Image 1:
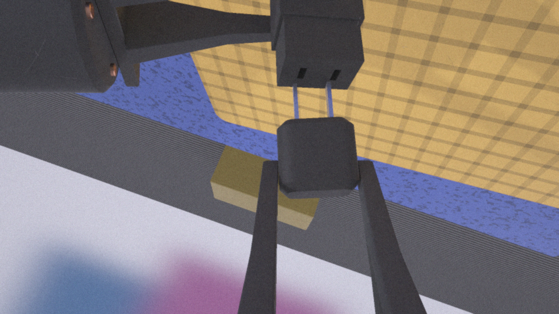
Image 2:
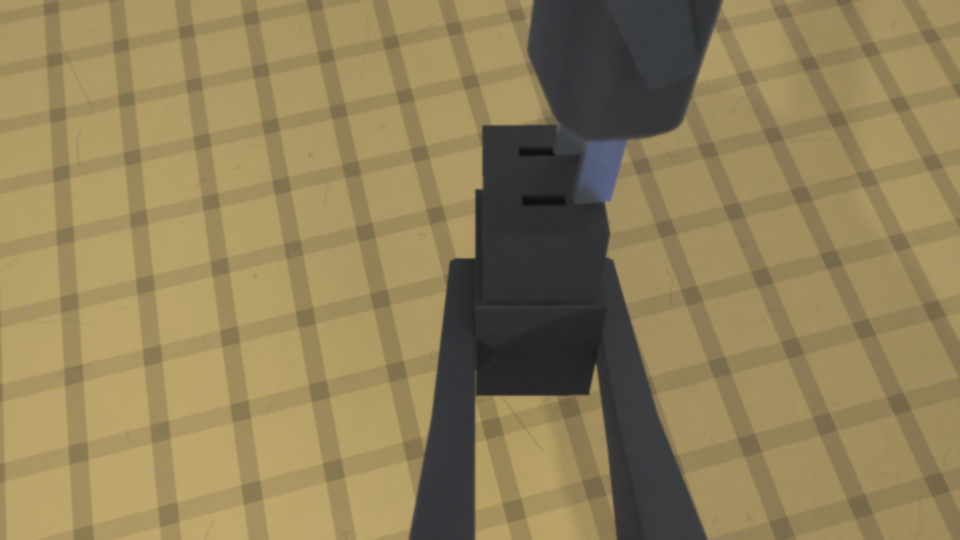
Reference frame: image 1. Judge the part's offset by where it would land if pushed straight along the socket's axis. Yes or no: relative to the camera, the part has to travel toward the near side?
Yes
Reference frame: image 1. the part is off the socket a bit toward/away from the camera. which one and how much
away, 5.9 mm
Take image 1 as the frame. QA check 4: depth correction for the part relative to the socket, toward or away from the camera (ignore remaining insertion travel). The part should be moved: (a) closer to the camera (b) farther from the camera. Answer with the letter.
a
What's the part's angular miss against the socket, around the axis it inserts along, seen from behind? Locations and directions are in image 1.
10 degrees counterclockwise
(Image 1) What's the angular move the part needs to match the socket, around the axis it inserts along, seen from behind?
10 degrees clockwise
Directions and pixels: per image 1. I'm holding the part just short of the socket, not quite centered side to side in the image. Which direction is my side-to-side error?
Leftward.
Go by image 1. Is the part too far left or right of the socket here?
left
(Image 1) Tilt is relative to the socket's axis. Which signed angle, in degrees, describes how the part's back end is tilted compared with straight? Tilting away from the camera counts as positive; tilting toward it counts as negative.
+4°
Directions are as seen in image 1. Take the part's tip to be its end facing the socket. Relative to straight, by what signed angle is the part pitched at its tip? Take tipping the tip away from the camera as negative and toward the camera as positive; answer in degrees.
+4°
